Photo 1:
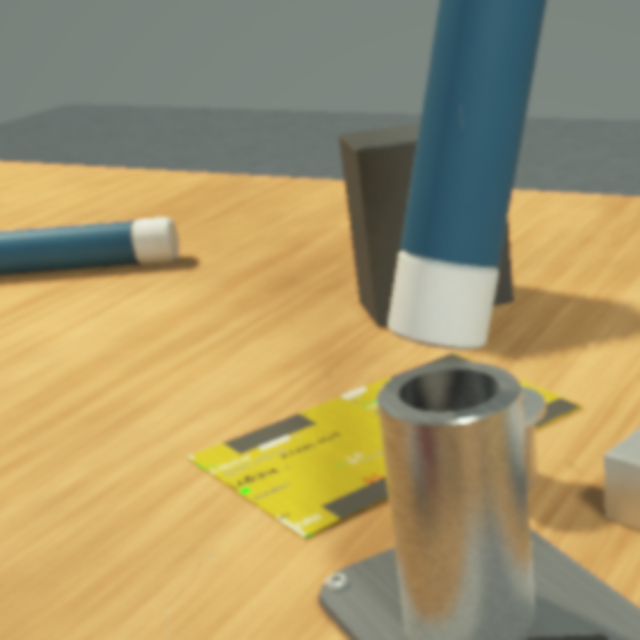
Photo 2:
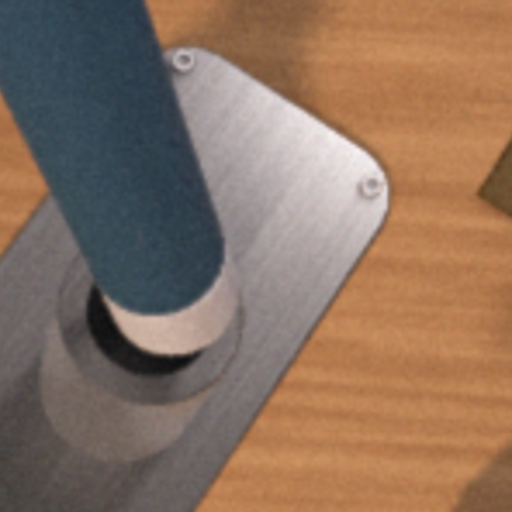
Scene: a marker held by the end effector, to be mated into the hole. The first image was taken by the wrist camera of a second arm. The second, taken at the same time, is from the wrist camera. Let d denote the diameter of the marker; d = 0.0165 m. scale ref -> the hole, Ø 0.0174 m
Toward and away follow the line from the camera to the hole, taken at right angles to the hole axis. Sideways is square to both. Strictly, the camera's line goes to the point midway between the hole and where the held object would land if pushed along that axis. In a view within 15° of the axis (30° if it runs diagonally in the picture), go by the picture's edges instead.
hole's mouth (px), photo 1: (448, 389)
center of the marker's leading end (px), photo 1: (436, 339)
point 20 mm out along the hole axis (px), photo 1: (438, 279)
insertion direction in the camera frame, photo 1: [0.06, 0.90, 0.43]
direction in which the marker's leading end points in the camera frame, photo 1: [-0.18, 0.96, 0.23]
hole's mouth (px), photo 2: (151, 312)
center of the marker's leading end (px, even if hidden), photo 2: (176, 296)
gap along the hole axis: 10.2 mm
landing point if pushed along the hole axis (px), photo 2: (166, 315)
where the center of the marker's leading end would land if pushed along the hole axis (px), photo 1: (441, 394)

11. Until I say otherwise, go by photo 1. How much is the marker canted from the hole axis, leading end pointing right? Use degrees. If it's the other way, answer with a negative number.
-15

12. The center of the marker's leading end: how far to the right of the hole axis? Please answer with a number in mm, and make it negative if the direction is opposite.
-1.3

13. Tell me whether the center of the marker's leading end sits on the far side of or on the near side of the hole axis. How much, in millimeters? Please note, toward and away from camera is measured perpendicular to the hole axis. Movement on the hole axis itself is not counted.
1.7 mm to the near side

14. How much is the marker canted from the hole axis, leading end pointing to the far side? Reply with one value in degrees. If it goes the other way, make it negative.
-11

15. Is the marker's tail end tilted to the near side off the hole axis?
no

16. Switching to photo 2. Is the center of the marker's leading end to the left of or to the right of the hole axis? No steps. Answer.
right
